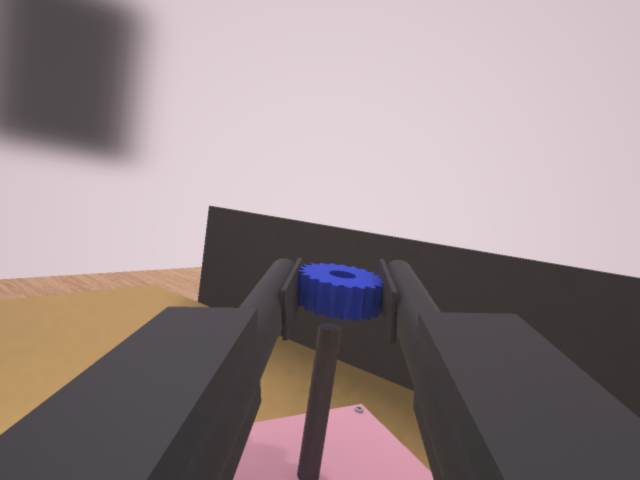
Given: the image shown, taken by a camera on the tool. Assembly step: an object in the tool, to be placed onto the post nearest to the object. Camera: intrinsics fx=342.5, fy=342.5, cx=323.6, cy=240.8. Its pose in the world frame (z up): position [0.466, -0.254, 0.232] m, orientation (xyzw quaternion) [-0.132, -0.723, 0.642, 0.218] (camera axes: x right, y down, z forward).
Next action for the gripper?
Tilt the object's top 4 degrees away from the viewer, pivoting on its bottom. Shift the object 1.5 mm to the left. Then push it straight on.
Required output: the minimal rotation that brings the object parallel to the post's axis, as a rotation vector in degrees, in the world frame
[4, -2, 0]
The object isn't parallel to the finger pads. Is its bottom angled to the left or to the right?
left
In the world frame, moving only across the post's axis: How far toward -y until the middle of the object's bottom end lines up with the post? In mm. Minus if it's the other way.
0.7
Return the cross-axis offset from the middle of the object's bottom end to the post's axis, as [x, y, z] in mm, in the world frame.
[1.4, -0.7, 0.0]
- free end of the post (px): (330, 327)
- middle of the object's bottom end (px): (338, 303)
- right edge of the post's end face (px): (342, 328)
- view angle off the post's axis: 72 degrees
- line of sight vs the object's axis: 71 degrees
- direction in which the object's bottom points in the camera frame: [-0.14, 0.98, 0.16]
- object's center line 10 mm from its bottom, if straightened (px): (342, 278)
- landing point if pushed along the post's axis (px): (334, 327)
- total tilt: 4 degrees
